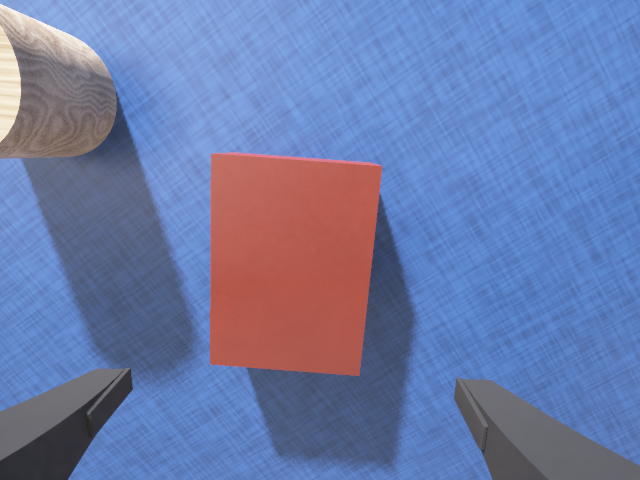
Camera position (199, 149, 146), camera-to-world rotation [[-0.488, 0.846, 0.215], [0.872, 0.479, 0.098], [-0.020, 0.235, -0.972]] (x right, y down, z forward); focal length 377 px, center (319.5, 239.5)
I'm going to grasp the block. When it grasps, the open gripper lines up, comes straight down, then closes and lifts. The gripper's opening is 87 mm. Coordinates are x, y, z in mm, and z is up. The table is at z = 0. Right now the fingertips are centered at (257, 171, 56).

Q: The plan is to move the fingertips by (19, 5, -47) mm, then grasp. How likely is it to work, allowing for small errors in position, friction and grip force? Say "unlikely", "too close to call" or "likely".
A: unlikely

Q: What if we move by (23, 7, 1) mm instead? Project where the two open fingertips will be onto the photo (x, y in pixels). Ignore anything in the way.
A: (122, 453) and (431, 463)

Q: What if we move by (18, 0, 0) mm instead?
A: (108, 426) and (418, 436)

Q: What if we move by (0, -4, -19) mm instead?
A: (149, 337) and (423, 344)
